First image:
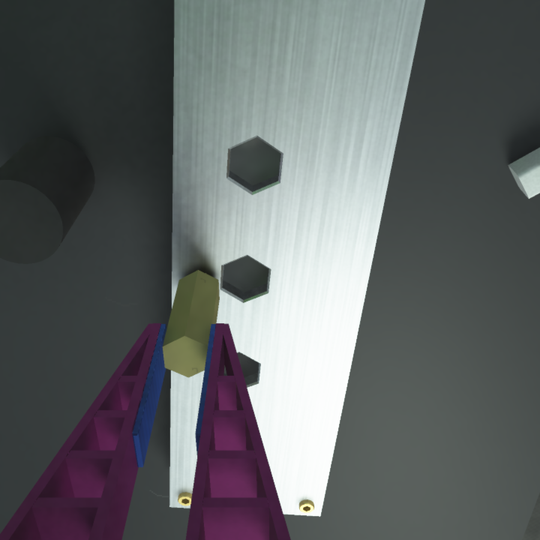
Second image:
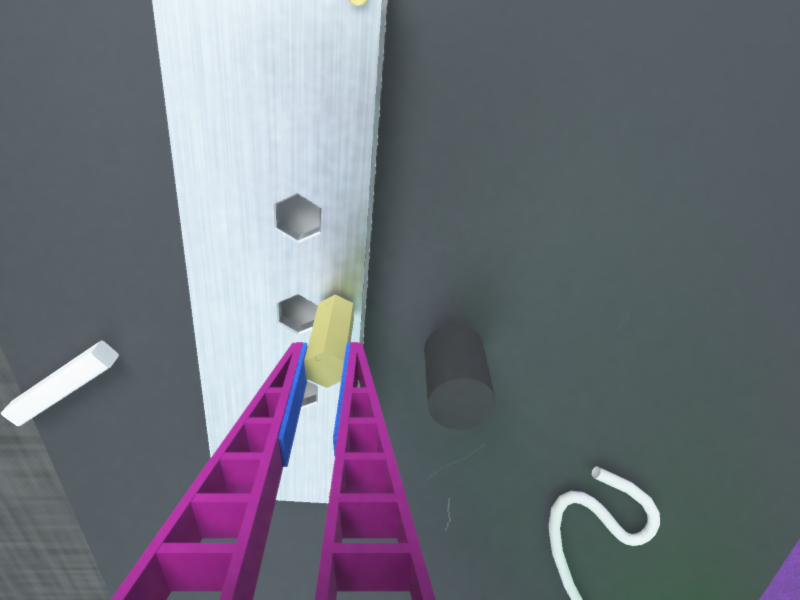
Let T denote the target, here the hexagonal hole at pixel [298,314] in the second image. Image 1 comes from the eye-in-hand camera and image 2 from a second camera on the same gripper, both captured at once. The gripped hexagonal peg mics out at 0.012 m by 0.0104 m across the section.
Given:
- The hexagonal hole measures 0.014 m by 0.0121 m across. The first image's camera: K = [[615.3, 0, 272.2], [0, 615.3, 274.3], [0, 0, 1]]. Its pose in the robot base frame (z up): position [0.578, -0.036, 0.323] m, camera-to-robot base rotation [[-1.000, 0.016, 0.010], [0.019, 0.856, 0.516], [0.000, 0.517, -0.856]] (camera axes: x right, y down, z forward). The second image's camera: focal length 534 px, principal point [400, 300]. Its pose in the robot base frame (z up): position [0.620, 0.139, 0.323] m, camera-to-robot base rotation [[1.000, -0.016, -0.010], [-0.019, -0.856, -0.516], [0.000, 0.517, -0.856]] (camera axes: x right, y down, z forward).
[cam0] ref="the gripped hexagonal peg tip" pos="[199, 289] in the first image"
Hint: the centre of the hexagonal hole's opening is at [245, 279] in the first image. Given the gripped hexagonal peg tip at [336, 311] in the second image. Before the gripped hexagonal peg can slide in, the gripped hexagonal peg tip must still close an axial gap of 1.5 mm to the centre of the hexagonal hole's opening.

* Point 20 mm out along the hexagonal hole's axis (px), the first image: [242, 323]
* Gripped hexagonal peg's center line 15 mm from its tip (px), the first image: [193, 322]
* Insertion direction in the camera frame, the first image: [0.00, -0.52, 0.86]
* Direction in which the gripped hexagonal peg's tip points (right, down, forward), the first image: [0.00, -0.52, 0.86]
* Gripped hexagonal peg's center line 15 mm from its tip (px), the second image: [331, 339]
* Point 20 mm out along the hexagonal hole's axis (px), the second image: [286, 353]
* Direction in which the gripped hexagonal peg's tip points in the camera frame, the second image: [0.00, -0.52, 0.86]
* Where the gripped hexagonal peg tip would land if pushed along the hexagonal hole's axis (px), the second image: [336, 308]
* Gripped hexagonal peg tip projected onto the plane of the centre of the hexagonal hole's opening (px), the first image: [200, 286]
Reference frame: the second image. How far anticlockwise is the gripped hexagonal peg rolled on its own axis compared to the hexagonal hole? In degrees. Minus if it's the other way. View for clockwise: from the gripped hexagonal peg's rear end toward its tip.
5
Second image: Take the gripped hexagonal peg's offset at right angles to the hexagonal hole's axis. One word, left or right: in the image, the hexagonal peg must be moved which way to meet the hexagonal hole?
left
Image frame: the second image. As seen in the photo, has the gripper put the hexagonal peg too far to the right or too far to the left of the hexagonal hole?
It has put it too far to the right.
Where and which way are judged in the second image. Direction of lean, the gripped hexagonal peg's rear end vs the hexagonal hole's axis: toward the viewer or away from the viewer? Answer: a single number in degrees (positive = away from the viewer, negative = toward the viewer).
0
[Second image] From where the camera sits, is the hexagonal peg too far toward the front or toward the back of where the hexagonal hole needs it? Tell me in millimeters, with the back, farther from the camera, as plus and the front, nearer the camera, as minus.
-5.5 mm
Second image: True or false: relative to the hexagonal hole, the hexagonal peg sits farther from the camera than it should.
False
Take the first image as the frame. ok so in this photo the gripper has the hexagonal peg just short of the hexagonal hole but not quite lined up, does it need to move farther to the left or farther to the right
farther to the right
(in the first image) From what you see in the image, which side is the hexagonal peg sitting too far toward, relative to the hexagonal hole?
The left
